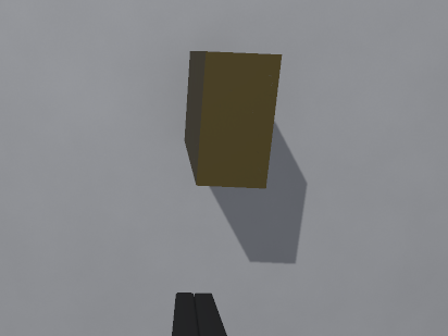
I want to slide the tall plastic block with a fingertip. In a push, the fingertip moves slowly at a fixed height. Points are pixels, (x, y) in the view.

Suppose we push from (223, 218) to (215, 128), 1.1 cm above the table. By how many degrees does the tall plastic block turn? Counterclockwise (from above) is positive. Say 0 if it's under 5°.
0
